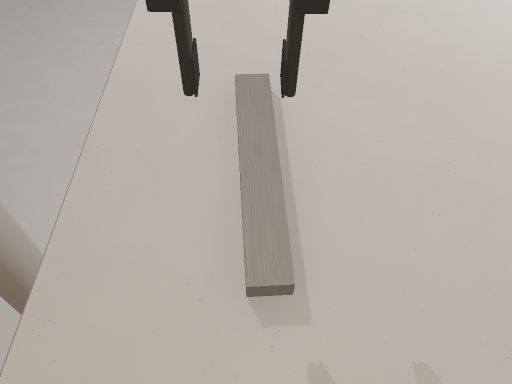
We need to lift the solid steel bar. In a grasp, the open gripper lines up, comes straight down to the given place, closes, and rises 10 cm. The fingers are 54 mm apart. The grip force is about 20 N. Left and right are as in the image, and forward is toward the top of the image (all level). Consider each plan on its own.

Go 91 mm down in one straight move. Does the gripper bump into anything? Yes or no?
No

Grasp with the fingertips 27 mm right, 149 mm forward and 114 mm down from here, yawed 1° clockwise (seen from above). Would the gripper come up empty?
Yes

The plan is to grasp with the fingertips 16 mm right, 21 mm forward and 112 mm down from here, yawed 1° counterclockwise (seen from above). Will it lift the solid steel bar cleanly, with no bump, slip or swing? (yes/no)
yes

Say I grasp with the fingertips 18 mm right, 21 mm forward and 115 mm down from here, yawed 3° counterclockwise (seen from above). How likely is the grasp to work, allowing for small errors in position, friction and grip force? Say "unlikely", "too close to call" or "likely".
likely

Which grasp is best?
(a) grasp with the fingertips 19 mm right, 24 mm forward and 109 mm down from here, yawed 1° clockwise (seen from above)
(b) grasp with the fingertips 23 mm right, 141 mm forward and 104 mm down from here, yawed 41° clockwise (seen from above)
(a)

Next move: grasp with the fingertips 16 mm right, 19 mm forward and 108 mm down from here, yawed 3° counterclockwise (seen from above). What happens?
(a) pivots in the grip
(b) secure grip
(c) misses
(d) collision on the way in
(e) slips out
b

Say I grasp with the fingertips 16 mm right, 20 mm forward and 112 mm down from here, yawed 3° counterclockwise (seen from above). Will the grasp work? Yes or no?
Yes

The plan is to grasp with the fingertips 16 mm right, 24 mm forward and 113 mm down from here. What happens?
It's held firmly, and lifts cleanly.
